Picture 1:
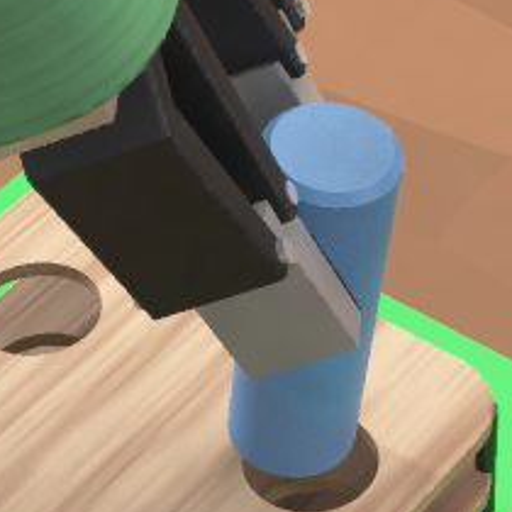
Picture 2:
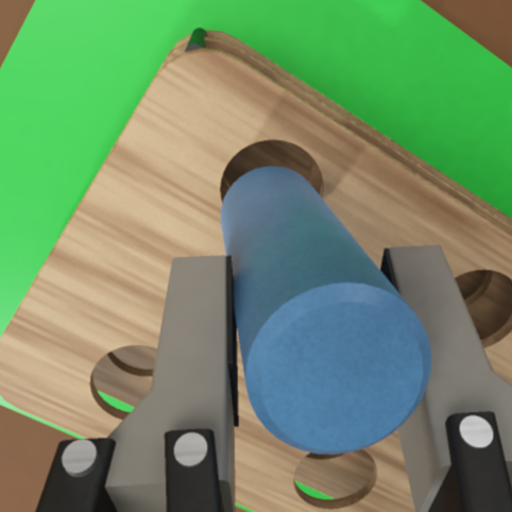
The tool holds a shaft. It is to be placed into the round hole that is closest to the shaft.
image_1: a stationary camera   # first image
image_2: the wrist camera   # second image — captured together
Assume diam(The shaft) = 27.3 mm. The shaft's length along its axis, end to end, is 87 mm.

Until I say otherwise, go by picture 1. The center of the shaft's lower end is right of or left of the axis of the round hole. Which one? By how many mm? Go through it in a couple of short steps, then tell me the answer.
Leading end at [290, 431], round hole at [310, 460]
Gap along the axis ≈ 7.9 mm
Pushed straight in, it lands at [291, 455]
Its miss has a component of 18.5 px left
Scale that way ≈ 4.68 px/mm
Offset = 18.5 / 4.68 = 4.0 mm
Answer: 4.0 mm left
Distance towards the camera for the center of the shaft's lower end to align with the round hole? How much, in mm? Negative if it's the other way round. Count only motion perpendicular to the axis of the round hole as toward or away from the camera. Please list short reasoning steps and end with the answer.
Picture 1: leading end at [290, 431], round hole at [310, 460]
Picture 2: leading end at [270, 213], round hole at [272, 189]
Let g be the gap along the axis, d the offset away from picture 1's camera, and s the offset to the right in picture 1
s ≈ -3.9 mm
In picture 1 it looks 6.2 mm out along the axis: 0.65 g + 0.76 d = 6.2
In picture 2 it looks -1.8 mm across the axis (right is positive): -1.0 d + 0.08 s = -1.8
Solving: g = 7.8 mm, d = 1.5 mm
Answer: 1.5
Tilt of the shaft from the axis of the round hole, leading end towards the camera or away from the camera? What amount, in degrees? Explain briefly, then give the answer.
If it were straight, the shaft would be seen about 41° from end-on
It's seen about 38° from end-on
Its tail end leans 41 - 38 = 3° towards the camera, so its leading end points away from the camera
Answer: 3 deg away
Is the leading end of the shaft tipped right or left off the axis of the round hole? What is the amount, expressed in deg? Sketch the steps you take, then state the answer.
Leading end at [290, 431]
50 mm back along its center line: [313, 276]
If it were straight, that would be at [283, 264]
The difference has a component of 29.6 px right
At about 5.07 px/mm, that's 29.6 / 5.07 = 5.8 mm
Its tail end leans asin(5.8 / 50) = 7° that way, so its leading end points left
Answer: 7 deg left
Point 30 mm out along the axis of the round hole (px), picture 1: [307, 364]
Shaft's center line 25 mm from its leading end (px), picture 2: [282, 242]
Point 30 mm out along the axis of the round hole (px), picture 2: [280, 233]
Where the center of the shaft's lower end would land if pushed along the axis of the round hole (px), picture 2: [268, 203]
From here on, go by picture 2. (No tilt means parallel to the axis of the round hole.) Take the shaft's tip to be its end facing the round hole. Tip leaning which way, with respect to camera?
Away from the camera.
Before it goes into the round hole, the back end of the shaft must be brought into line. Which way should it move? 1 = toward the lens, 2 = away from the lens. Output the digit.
2
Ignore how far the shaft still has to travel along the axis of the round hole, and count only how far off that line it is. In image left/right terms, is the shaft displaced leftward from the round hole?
Yes
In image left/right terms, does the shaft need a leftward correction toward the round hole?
No
